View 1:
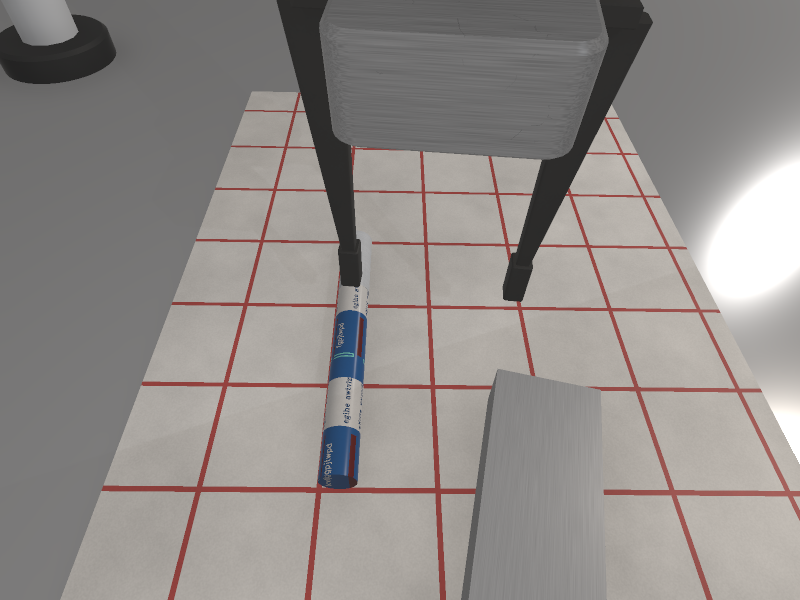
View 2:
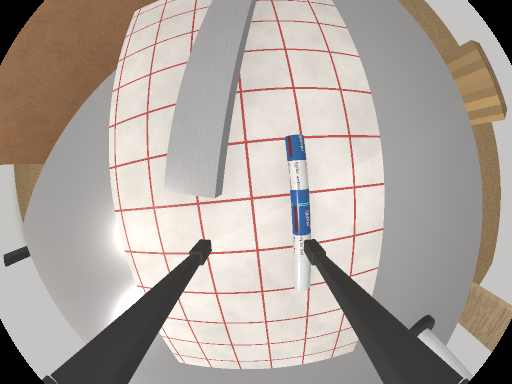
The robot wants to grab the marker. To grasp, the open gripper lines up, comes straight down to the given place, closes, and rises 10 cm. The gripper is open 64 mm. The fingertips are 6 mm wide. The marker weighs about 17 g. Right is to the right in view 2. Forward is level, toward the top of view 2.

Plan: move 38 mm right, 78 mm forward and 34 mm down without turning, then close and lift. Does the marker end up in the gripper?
Yes.

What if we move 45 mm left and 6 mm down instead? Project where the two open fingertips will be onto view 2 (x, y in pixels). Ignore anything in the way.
[160, 238] and [238, 243]

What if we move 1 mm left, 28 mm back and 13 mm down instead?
[216, 270] and [295, 270]

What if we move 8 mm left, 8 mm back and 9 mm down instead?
[204, 250] and [289, 251]

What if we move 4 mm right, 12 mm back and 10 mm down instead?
[221, 255] and [304, 254]

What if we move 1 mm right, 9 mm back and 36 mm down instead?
[223, 239] and [294, 239]
